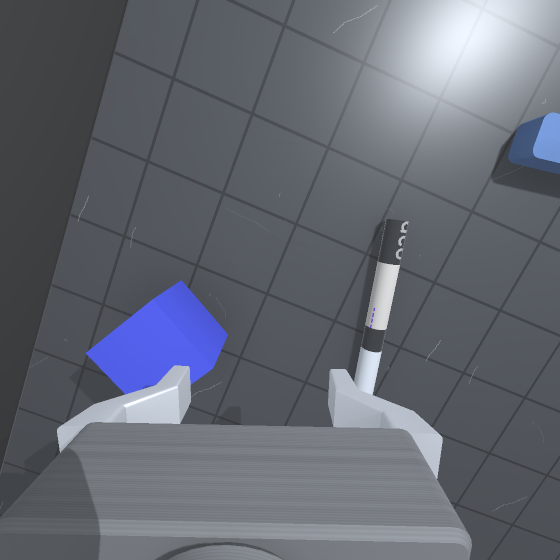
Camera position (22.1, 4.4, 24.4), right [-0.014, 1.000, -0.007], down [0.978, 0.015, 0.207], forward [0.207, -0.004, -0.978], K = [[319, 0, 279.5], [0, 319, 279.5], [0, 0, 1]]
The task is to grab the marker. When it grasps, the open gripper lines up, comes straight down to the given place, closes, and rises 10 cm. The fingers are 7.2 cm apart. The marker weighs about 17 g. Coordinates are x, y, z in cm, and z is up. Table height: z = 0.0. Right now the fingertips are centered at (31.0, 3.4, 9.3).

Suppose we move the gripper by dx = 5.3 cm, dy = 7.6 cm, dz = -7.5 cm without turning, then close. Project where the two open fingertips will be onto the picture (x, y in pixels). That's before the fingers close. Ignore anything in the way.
(317, 397) and (409, 399)

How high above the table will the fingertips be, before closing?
1.9 cm

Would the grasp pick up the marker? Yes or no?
No

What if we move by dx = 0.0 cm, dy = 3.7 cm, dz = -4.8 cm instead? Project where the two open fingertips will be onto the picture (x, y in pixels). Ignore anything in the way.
(266, 347) and (374, 349)

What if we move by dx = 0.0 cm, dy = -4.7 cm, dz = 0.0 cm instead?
(100, 383) and (238, 386)

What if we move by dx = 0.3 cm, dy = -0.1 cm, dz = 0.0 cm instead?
(188, 389) and (325, 392)

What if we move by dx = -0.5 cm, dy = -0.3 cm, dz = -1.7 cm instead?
(192, 361) and (319, 364)

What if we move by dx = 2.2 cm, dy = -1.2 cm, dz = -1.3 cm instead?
(177, 406) and (302, 408)

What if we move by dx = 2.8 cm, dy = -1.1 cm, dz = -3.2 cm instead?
(188, 397) and (301, 400)

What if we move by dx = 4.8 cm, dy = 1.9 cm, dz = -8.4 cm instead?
(245, 385) and (334, 386)

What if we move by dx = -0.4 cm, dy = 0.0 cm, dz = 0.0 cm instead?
(190, 376) and (329, 379)
